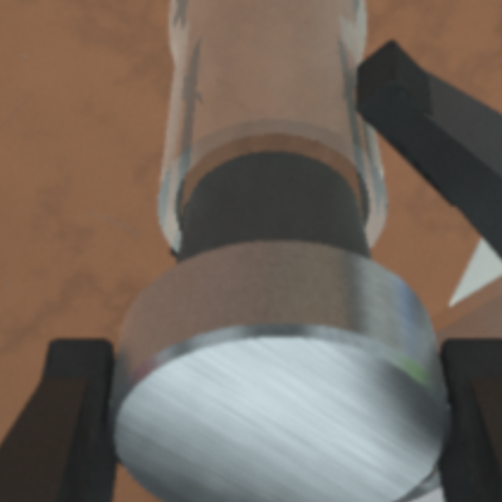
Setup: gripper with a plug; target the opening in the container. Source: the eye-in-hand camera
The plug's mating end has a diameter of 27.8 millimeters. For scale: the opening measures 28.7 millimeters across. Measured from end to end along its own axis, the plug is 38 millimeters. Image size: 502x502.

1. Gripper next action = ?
It's lined up and straight, so push it straight in.

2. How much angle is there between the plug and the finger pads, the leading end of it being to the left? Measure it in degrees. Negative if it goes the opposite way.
0.0
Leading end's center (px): (272, 219)
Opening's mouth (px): (272, 211)
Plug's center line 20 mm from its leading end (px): (275, 324)
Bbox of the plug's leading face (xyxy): [185, 151, 359, 279]
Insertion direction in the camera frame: [0.01, -0.64, 0.77]
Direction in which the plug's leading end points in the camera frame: [0.01, -0.64, 0.77]
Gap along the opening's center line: 1.7 mm
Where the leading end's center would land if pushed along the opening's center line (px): (272, 211)
